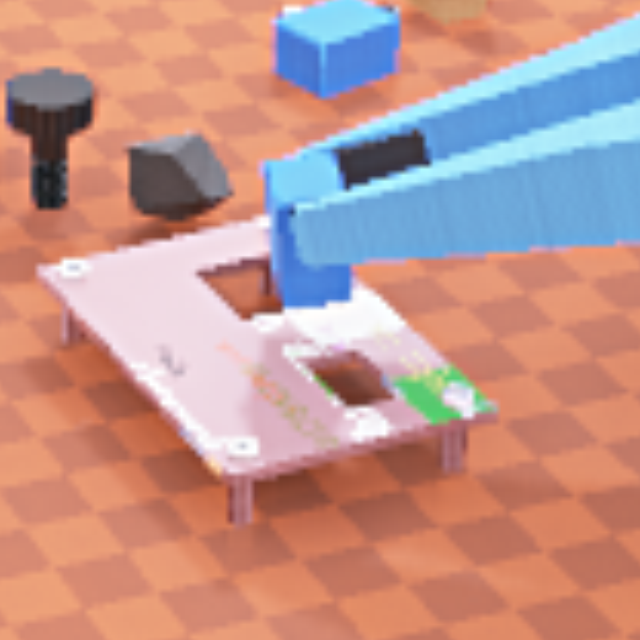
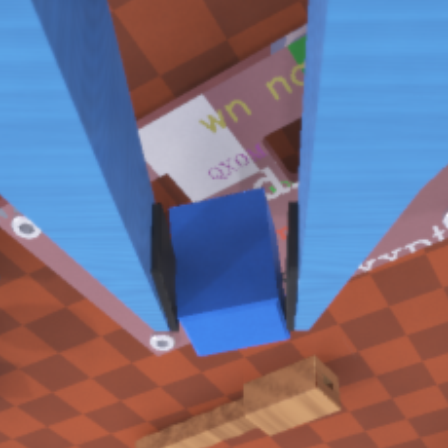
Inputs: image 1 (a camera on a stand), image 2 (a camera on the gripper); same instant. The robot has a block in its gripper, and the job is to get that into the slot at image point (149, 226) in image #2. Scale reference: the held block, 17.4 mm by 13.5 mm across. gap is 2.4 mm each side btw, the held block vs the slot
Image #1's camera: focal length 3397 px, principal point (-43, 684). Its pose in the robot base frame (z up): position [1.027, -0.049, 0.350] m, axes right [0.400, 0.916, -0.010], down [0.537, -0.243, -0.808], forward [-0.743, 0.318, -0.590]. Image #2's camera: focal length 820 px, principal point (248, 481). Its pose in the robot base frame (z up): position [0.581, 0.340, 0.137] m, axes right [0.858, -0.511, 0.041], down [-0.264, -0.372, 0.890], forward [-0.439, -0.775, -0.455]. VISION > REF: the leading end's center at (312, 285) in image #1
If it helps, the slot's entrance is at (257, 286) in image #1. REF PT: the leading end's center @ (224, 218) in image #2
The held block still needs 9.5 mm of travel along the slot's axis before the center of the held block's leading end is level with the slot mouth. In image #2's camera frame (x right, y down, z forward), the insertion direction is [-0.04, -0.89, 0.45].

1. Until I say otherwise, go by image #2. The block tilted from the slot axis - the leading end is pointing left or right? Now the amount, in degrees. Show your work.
Leading end at (224, 218)
20 mm back along its center line: (234, 310)
If it were straight, that would be at (227, 303)
The difference has a component of 7.5 px right
At about 5.68 px/mm, that's 7.5 / 5.68 = 1.3 mm
Its back end leans asin(1.3 / 20) = 4° that way, so its leading end points left
So: 4 deg left
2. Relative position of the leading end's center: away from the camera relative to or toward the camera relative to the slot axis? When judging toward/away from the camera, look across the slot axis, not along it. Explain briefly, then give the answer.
Image #2: leading end at (224, 218), slot at (149, 226)
Image #1: leading end at (312, 285), slot at (257, 286)
Let g be the gap along the axis, d the offset away from image #2's camera, and s the offset to the right in image #2
s ≈ 14.5 mm
In image #2 it looks -2.1 mm out along the axis: 0.72 g + 0.7 d - 0.04 s = -2.1
In image #1 it looks 10.6 mm across the axis (right is positive): -1.0 d - 0.09 s = 10.6
Solving: g = 9.5 mm, d = -11.9 mm
So: toward
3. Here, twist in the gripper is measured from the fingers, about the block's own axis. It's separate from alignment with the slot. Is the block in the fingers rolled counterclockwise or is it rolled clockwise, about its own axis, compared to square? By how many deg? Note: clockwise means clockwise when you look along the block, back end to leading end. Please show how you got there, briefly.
Across its leading end, its midline runs from (182, 227) to (266, 209)
Square in the fingers, that would run from (181, 222) to (267, 214)
So it's rolled about 10° counterclockwise
So: 10 deg counterclockwise
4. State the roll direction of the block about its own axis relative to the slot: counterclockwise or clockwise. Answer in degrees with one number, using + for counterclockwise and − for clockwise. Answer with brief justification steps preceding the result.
Across its leading end, its midline runs from (182, 227) to (266, 209)
Matched to the slot, that would run from (188, 235) to (261, 200)
So it's rolled about 19° clockwise
So: -19
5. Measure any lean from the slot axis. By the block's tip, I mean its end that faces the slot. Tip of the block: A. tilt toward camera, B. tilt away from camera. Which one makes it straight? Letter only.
B
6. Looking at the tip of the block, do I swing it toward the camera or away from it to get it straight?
Away
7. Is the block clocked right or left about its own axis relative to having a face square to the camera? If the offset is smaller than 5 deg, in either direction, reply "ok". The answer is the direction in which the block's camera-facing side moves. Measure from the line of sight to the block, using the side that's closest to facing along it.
left
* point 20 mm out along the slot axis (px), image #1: (261, 197)
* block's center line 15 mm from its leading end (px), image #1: (307, 218)
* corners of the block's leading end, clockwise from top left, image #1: (274, 268), (336, 259), (350, 302), (287, 312)
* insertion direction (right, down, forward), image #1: [0.01, 0.81, 0.59]
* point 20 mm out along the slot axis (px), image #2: (147, 304)
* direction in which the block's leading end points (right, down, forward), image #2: [-0.10, -0.93, 0.35]
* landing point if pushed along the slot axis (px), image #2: (222, 181)
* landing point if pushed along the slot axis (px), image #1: (309, 328)
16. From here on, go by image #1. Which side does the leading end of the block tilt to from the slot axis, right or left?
right
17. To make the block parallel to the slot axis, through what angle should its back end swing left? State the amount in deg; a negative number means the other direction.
-6
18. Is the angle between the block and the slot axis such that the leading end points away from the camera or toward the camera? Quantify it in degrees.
3 deg away
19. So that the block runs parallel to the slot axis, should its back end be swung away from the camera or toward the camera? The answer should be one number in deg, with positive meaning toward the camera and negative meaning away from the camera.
-3
